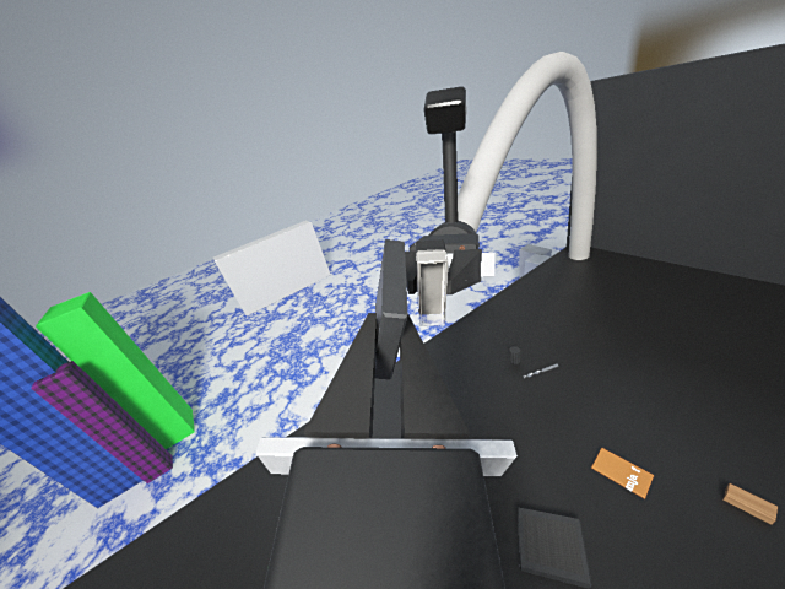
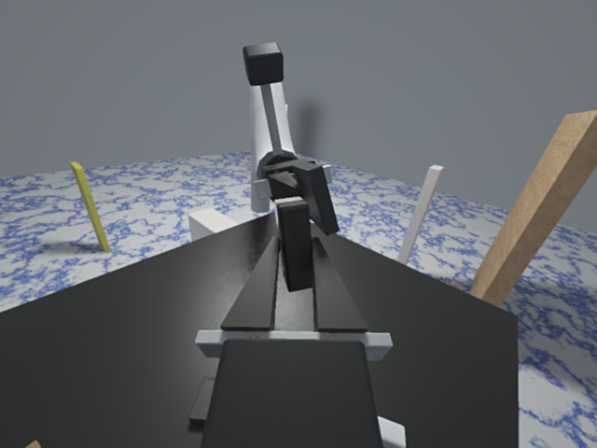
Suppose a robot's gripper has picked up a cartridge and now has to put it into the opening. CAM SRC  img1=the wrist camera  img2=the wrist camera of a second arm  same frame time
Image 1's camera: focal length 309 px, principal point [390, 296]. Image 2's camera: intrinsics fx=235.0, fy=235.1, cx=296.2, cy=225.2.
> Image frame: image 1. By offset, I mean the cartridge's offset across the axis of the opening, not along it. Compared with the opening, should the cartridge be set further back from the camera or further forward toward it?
Further back

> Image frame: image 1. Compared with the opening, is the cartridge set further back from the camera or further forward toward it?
Further forward

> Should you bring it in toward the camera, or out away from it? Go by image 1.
Out away from it

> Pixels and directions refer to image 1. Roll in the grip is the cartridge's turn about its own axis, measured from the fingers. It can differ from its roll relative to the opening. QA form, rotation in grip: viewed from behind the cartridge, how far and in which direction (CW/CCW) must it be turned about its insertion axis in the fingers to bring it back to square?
7° CCW

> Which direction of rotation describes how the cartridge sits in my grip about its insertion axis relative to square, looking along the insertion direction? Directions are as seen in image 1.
Clockwise

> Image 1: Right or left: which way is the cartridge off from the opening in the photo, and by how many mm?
Left, 26.9 mm

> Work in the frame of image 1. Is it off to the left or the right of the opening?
left

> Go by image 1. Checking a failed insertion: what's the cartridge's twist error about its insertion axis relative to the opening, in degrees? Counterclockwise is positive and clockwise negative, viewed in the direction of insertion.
-13°
